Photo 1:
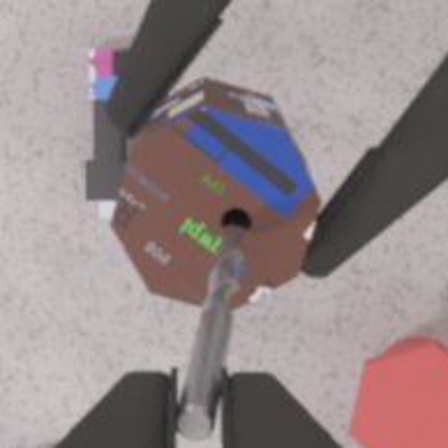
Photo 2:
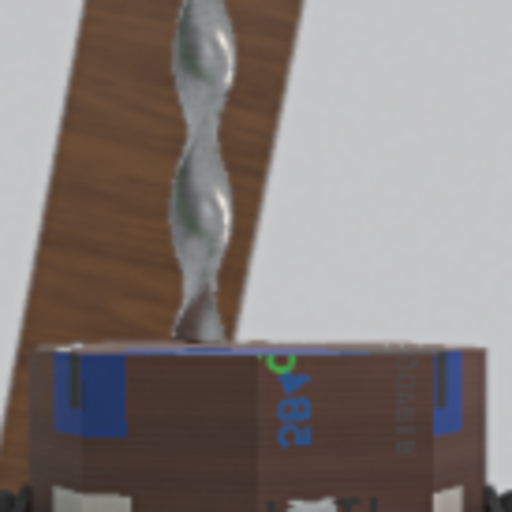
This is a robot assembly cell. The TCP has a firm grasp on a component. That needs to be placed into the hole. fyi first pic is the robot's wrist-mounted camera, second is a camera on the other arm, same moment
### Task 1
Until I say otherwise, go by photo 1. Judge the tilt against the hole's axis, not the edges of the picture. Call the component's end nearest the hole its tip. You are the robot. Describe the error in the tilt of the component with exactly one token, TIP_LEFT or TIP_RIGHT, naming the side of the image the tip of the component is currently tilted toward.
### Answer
TIP_RIGHT
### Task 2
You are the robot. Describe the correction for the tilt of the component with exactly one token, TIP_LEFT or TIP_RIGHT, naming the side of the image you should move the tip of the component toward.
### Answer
TIP_LEFT
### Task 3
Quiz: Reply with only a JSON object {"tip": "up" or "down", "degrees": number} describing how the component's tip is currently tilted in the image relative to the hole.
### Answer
{"tip": "up", "degrees": 5}
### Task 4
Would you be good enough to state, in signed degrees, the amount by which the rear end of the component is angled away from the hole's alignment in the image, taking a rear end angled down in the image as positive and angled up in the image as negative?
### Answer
+5°
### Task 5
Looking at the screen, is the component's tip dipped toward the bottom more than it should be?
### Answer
No
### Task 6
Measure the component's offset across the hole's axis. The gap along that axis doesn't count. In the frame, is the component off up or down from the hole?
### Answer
down
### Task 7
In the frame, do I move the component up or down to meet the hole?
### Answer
up
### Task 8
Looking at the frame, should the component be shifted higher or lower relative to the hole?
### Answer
Higher
